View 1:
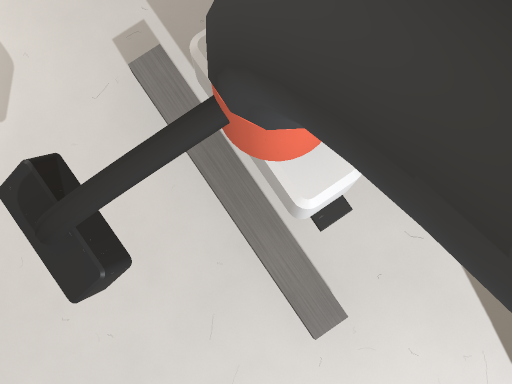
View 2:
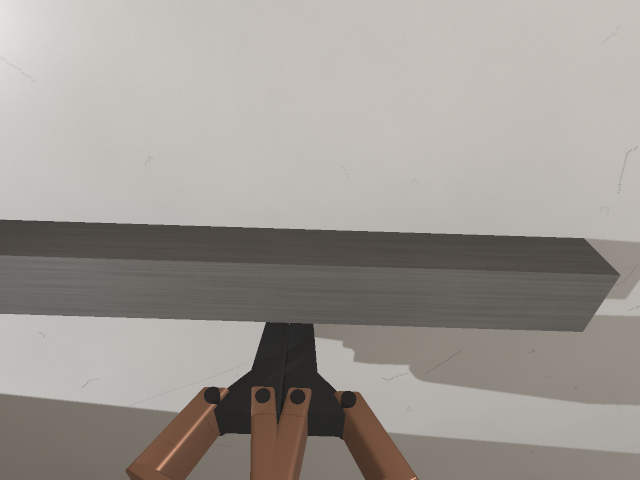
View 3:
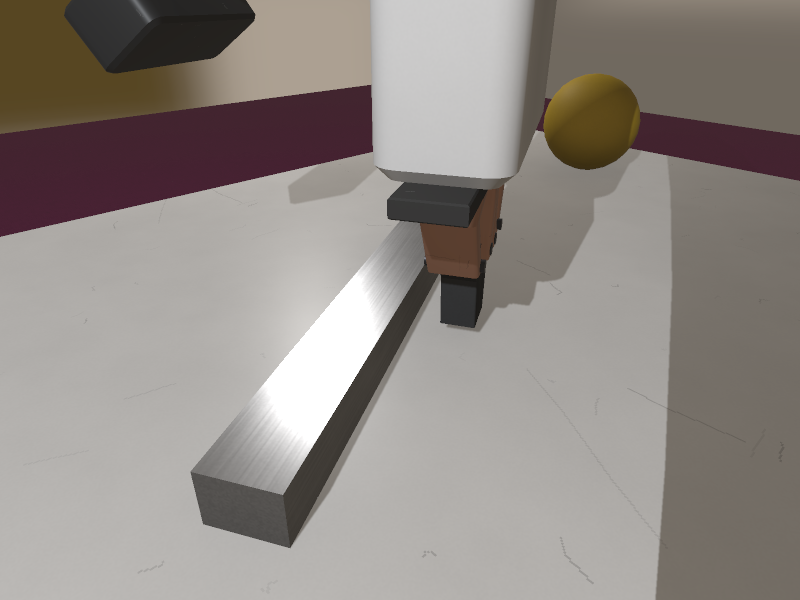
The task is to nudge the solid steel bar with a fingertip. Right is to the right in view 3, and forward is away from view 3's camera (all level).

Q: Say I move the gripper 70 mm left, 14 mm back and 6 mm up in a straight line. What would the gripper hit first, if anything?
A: The solid steel bar
